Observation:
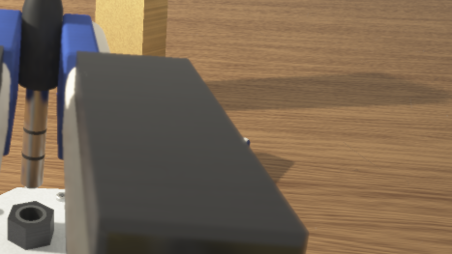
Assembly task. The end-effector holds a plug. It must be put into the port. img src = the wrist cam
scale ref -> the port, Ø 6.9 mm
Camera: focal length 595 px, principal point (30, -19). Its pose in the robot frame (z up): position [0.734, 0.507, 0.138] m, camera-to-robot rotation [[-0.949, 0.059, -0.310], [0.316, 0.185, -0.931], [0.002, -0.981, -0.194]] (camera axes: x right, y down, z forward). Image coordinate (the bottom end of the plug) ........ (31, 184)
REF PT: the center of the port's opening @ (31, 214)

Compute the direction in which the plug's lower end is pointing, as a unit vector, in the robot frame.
[0.05, -0.02, -1.00]

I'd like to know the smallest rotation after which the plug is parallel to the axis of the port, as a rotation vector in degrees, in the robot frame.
[1, 3, 0]

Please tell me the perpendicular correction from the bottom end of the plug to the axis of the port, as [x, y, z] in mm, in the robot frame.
[-1.0, -3.2, 0.0]

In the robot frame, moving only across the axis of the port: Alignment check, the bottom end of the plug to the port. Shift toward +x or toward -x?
-x

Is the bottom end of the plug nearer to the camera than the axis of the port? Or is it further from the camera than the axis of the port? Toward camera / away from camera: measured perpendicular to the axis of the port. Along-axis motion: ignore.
Nearer

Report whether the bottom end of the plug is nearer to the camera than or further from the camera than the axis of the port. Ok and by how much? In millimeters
Nearer, 3.3 mm

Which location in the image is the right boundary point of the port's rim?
(42, 214)

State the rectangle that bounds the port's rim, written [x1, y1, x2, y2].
[19, 207, 42, 221]

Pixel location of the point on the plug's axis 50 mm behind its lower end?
(42, 11)

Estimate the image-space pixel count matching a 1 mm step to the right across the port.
3.5

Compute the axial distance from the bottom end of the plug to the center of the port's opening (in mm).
11.2 mm

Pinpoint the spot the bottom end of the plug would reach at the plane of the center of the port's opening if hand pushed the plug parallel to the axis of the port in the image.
(31, 220)

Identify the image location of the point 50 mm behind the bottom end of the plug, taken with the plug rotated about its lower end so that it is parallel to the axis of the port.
(31, 10)

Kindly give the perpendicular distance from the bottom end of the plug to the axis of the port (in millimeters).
3.3 mm
